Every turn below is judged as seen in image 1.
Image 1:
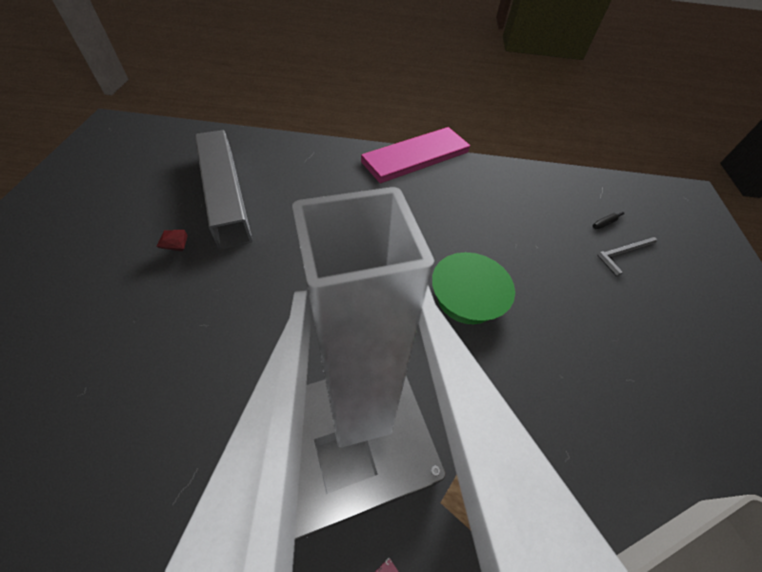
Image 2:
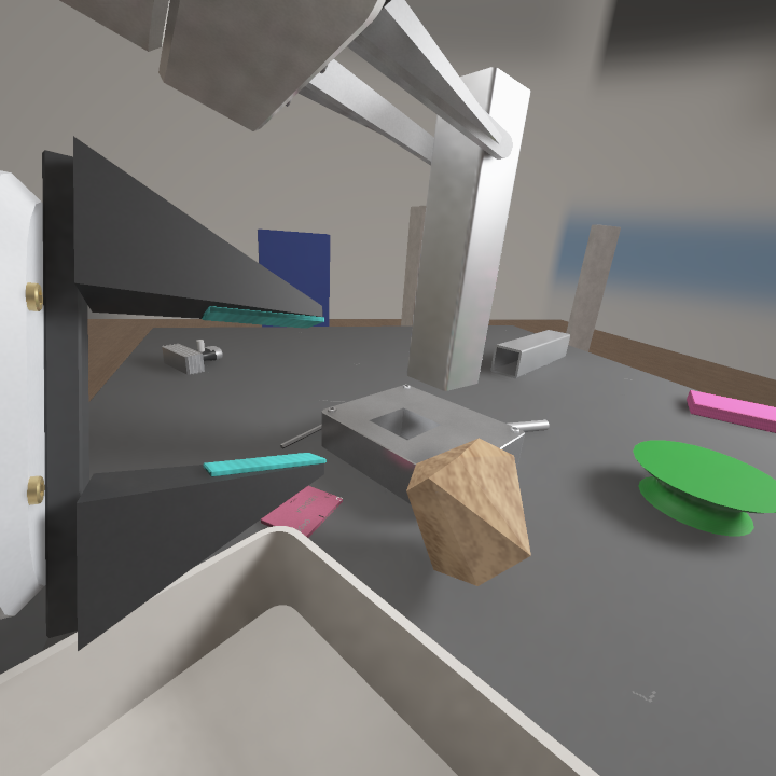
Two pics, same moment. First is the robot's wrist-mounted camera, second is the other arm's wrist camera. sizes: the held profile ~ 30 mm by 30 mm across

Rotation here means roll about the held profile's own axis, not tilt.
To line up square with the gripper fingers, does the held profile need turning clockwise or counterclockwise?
Clockwise
